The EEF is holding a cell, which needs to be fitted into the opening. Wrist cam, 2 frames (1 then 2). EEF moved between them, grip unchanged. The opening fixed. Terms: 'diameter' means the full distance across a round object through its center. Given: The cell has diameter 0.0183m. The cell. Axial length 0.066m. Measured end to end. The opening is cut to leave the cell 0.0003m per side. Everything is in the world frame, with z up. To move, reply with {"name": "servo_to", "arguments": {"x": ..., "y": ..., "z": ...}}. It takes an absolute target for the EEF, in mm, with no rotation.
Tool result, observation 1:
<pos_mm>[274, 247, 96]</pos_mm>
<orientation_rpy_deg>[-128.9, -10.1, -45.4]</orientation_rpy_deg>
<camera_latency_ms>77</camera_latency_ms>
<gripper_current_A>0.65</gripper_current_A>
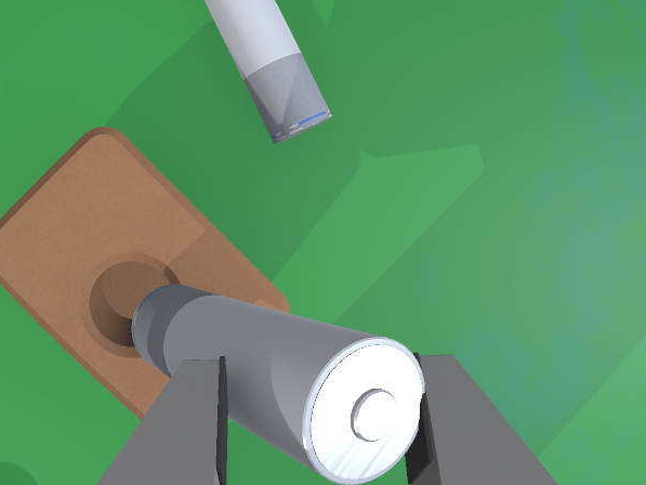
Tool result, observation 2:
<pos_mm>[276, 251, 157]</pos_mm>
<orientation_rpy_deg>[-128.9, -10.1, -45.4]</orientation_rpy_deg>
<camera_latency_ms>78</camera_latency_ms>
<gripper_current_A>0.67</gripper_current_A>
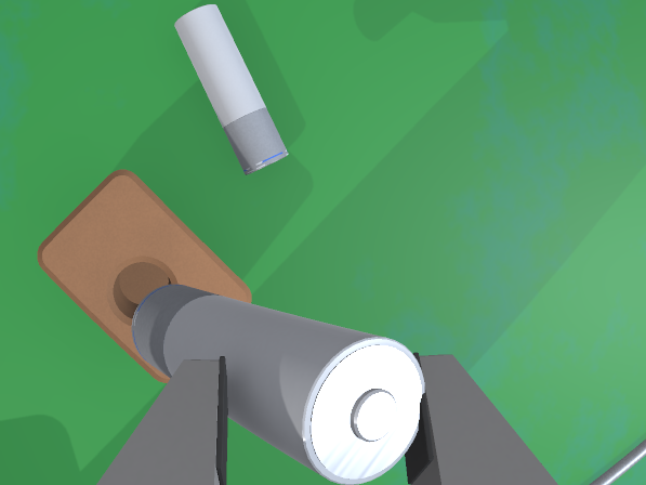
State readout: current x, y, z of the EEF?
[276, 251, 157]
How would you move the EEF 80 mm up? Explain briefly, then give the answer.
Now at [276, 251, 157]
Move by [0, 0, 80]
x: 276 + 0 = 276
y: 251 + 0 = 251
z: 157 + 80 = 237
Answer: {"name": "servo_to", "arguments": {"x": 276, "y": 251, "z": 237}}
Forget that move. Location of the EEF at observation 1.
[274, 247, 96]
